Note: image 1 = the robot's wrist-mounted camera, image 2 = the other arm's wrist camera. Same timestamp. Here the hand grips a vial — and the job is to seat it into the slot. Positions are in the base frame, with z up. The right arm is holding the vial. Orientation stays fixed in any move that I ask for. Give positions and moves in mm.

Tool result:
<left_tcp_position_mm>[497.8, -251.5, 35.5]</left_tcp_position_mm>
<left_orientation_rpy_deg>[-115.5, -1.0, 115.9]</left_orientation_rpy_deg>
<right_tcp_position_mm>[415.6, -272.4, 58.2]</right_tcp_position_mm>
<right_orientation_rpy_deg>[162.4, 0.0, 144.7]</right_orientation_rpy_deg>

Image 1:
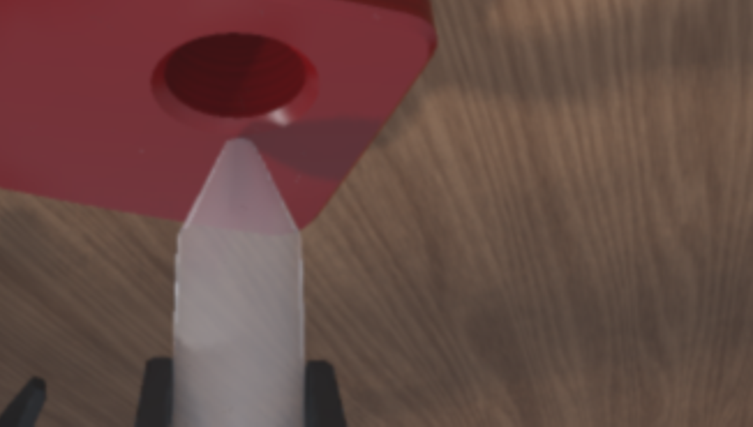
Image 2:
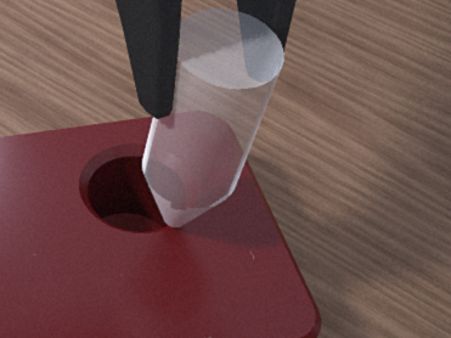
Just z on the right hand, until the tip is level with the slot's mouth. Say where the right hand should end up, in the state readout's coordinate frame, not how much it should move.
[415.6, -272.4, 56.1]
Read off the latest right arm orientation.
[162.4, 0.0, 144.7]
